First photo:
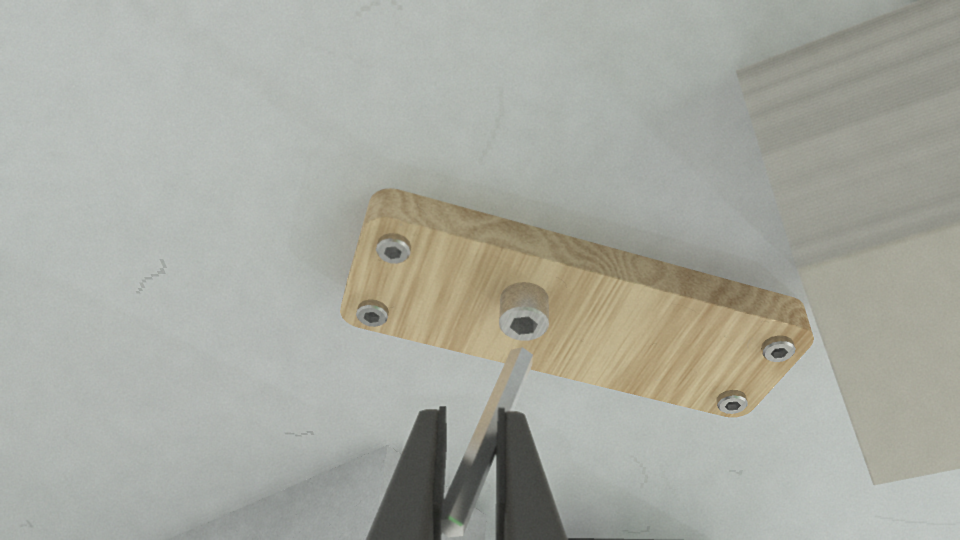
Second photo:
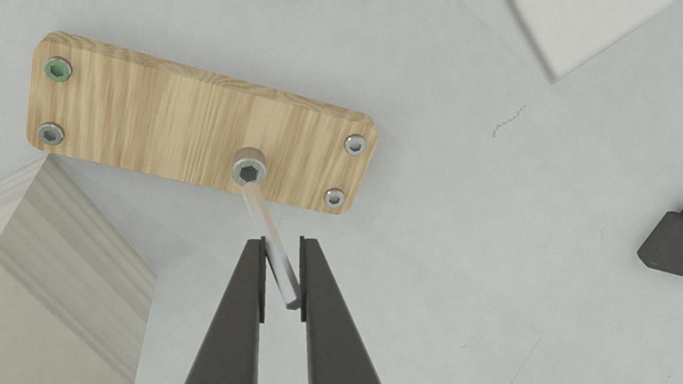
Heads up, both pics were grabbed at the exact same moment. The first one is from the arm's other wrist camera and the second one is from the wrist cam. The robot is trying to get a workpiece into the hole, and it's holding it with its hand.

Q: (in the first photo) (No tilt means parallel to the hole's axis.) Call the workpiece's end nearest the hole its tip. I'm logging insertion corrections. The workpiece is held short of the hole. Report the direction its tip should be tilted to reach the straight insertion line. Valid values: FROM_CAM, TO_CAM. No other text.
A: TO_CAM

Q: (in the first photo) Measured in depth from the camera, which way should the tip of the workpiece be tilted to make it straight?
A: Toward the camera

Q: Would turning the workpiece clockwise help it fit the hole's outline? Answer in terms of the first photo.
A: Yes.

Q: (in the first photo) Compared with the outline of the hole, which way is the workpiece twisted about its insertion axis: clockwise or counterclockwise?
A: It's twisted counterclockwise.

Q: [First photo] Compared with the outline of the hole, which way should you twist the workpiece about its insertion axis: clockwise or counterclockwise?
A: Twist it clockwise.

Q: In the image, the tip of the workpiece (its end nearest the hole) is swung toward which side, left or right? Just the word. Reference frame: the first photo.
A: right

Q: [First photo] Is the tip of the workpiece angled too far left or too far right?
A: Too far right
